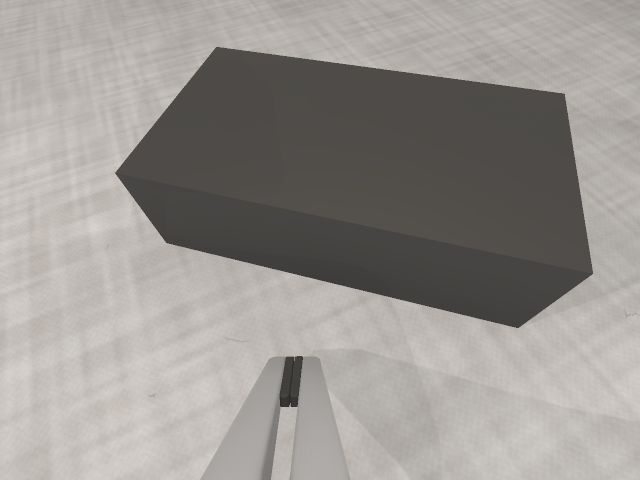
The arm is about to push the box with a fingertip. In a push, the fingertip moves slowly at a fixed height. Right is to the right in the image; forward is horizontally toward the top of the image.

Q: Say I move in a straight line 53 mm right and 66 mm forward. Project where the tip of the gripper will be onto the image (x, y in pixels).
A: [432, 192]

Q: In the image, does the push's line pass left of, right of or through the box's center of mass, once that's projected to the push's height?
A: Right of it

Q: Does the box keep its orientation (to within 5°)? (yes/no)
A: no
